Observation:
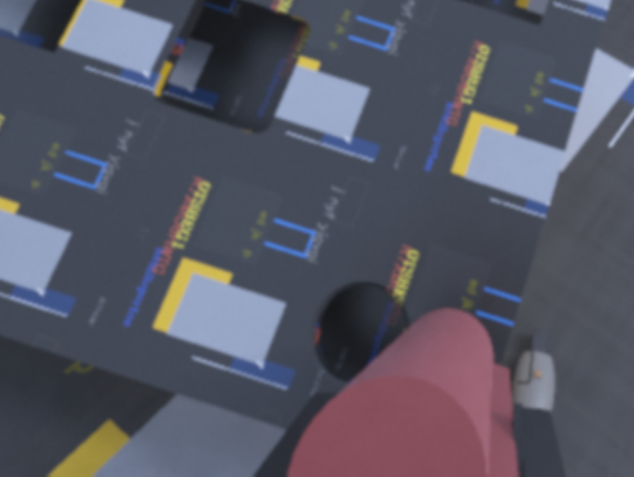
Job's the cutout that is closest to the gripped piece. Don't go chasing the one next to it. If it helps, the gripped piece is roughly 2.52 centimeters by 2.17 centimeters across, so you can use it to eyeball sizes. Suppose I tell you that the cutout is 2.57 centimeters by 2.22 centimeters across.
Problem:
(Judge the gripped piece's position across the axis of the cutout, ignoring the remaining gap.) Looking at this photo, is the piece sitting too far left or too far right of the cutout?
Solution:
It's sitting too far right.
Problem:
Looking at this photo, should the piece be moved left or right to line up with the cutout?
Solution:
It should be moved left.
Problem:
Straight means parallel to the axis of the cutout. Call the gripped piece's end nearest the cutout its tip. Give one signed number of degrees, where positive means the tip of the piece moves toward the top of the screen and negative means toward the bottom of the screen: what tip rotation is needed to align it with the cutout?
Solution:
4
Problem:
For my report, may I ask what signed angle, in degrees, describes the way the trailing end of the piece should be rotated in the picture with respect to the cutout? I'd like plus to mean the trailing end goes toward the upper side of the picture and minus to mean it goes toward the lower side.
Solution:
-4°
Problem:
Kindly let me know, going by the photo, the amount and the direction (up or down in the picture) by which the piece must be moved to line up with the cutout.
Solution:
Up, 4 mm
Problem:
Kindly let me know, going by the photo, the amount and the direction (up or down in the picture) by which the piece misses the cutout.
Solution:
Down, 4 mm
